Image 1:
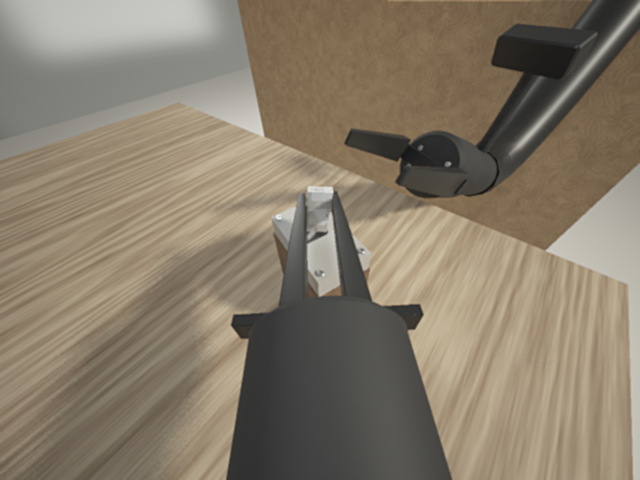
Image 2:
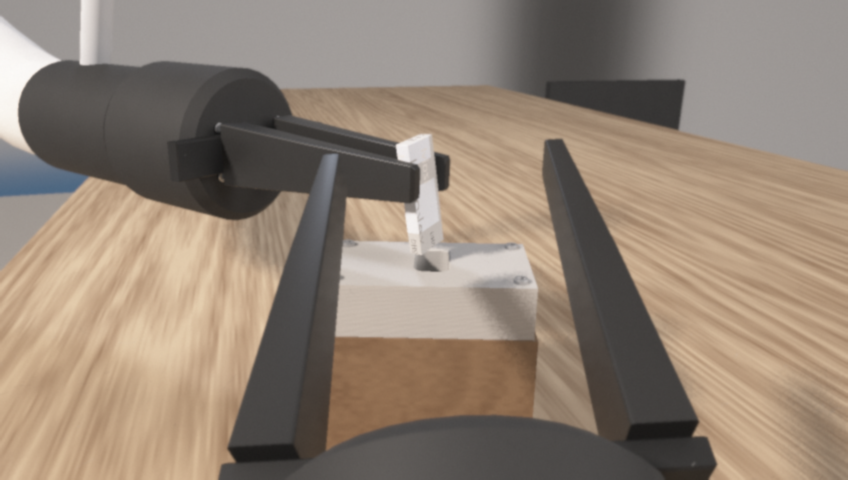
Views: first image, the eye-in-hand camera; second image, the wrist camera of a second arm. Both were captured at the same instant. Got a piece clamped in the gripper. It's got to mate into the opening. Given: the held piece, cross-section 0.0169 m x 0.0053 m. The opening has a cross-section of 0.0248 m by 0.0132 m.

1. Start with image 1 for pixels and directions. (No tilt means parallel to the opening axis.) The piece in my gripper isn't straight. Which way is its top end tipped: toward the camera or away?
Toward the camera.
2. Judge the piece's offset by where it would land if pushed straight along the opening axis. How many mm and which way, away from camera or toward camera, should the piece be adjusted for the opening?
0.7 mm away from the camera.
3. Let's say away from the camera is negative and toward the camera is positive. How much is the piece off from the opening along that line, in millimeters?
+0.7 mm
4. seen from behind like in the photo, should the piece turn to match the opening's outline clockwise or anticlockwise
anticlockwise
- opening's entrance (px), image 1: (312, 234)
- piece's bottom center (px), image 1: (316, 229)
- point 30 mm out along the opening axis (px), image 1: (311, 207)
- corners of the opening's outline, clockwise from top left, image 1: (296, 235), (321, 223), (329, 232), (303, 245)
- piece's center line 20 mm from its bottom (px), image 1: (317, 212)
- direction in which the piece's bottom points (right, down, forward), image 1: [-0.06, 0.62, 0.78]
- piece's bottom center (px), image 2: (427, 246)
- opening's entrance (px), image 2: (432, 259)
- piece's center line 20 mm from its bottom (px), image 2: (421, 198)
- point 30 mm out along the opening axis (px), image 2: (433, 187)
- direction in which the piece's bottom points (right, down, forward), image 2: [0.11, 0.92, 0.37]
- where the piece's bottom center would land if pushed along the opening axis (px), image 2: (427, 261)
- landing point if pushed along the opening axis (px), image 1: (316, 234)
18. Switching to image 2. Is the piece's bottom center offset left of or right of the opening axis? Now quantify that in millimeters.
2.2 mm left
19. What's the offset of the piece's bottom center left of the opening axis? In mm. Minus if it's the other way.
2.2
